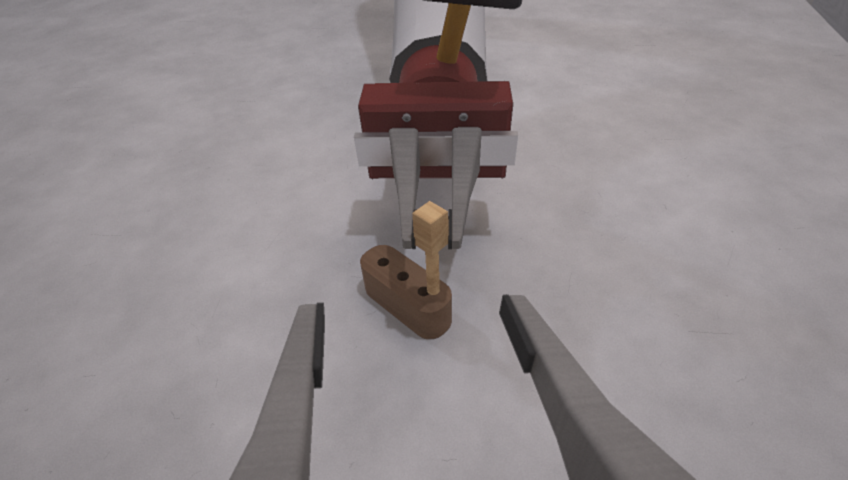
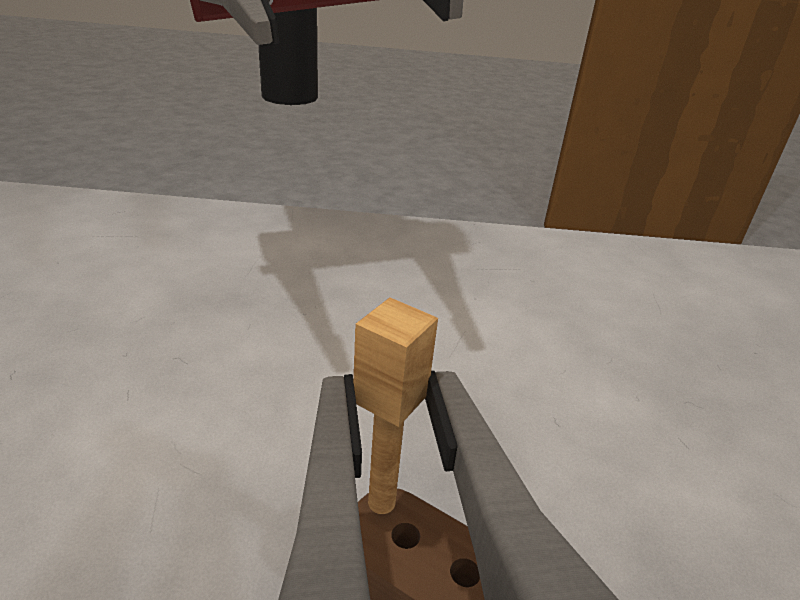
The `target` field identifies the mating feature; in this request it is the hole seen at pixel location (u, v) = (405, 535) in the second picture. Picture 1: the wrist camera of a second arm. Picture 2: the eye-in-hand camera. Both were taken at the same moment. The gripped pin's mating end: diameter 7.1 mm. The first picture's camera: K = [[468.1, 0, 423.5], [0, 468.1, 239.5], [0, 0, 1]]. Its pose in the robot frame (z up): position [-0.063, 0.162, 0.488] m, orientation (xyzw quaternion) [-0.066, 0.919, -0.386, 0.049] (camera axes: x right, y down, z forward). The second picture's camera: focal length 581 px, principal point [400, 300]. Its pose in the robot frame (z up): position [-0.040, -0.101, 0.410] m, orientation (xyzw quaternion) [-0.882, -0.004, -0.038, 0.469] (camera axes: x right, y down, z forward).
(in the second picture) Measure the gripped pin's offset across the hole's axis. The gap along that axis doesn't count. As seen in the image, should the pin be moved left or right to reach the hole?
Right
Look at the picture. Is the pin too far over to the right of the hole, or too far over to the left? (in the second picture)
left
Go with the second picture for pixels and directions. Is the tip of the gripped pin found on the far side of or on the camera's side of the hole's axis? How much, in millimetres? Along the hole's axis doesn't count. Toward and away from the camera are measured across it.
Far side, 4 mm
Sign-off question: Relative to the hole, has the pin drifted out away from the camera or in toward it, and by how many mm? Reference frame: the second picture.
Out away from the camera, 4 mm
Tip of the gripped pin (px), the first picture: [433, 290]
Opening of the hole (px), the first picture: [423, 291]
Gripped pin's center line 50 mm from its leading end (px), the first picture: [430, 225]
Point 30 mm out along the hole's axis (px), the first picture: [421, 255]
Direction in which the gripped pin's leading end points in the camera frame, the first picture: [0.04, 0.72, 0.70]
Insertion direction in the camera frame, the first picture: [0.04, 0.72, 0.70]
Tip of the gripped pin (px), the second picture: [381, 502]
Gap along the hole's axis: 7 mm
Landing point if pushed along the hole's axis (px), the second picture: [380, 520]
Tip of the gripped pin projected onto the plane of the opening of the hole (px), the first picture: [433, 298]
